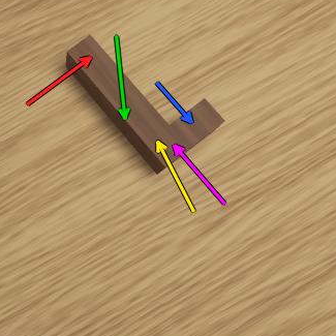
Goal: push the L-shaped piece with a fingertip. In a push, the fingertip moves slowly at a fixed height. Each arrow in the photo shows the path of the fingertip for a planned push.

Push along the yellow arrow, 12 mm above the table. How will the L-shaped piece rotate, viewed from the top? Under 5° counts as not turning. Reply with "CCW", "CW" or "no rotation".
no rotation
